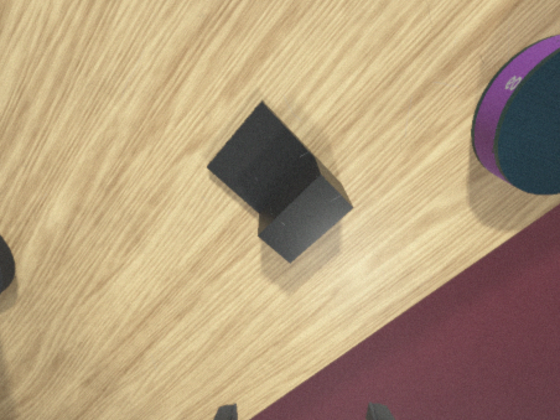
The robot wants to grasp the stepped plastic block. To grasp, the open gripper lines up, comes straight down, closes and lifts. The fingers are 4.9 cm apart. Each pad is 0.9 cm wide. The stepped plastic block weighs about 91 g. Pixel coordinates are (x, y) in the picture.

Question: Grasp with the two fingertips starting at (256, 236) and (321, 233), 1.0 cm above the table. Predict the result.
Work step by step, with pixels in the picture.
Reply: Way in: clear.
The fingers overlap it by 3.5 cm from their tips.
They meet a corner or a slope.
That's too steep for friction to hold.
Answer: It slips out as the fingers close.
